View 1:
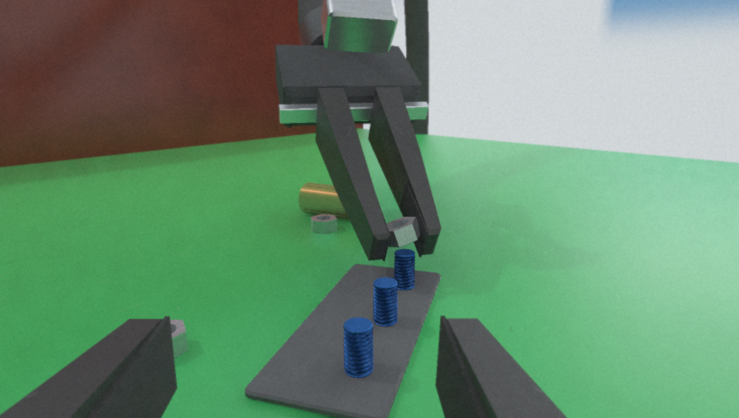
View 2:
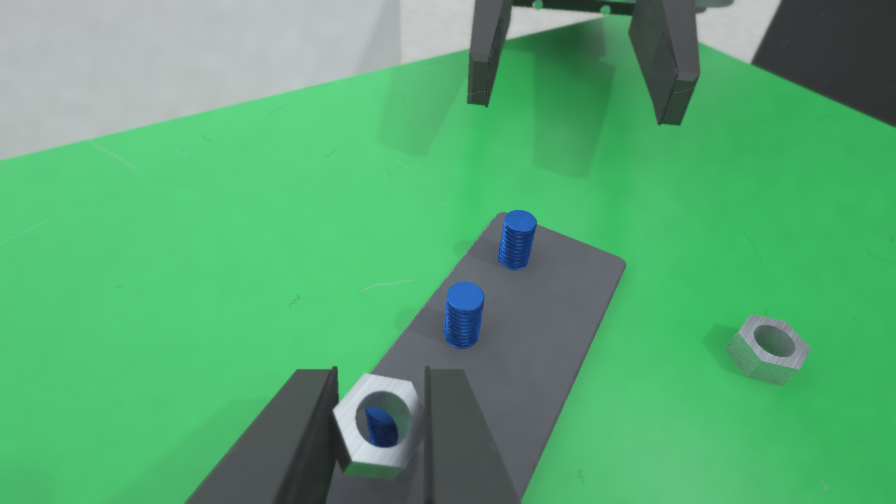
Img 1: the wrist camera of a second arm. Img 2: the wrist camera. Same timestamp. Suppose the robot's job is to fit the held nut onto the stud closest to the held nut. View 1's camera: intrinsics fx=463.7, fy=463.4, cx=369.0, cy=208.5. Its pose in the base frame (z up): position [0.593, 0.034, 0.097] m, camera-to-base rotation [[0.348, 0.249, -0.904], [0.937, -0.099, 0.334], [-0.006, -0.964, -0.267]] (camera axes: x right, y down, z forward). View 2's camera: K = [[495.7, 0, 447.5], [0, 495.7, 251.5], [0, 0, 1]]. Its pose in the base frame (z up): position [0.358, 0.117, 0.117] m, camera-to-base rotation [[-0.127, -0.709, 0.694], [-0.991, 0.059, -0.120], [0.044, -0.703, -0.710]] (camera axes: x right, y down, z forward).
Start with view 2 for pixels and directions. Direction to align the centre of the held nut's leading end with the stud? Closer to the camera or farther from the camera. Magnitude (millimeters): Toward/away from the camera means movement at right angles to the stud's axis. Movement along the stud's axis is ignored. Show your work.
View 2: lower end at (372,433), stud at (387,401)
View 1: lower end at (403,239), stud at (404,252)
Let g be the gap along the axis, d the offset away from view 2's camera, and s the offset to the right in view 2
s ≈ -3.8 mm
In view 2 it looks -5.6 mm out along the axis: 0.47 g + 0.88 d + 0.03 s = -5.6
In view 1 it looks 5.9 mm out along the axis: 0.93 g - 0.31 d - 0.17 s = 5.9
Solving: g = 3.0 mm, d = -7.9 mm
Final answer: farther, 7.9 mm

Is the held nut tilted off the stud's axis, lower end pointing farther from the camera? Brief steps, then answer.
Lower end at (372,433)
10 mm back along its center line: (386,415)
If it were straight, that would be at (368,409)
The difference has a component of 7.4 px closer to the camera
At about 5.18 px/mm, that's 7.4 / 5.18 = 1.4 mm
Its tail end leans asin(1.4 / 10) = 8° that way, so its lower end points farther from the camera
Final answer: yes

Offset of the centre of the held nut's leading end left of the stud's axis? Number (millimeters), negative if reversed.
+3.8
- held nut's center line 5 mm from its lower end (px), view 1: (400,230)
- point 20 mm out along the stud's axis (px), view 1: (405,210)
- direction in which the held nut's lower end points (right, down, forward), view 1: [0.33, 0.91, 0.24]
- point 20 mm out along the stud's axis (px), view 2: (383,347)
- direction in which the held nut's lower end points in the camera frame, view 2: [-0.36, 0.60, 0.72]
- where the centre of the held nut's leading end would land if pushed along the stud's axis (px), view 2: (373,440)
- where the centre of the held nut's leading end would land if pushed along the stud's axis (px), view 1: (403,245)

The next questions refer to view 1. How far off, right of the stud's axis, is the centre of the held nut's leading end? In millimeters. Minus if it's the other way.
-0.5

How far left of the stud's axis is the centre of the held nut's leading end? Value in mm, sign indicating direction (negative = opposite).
+0.5
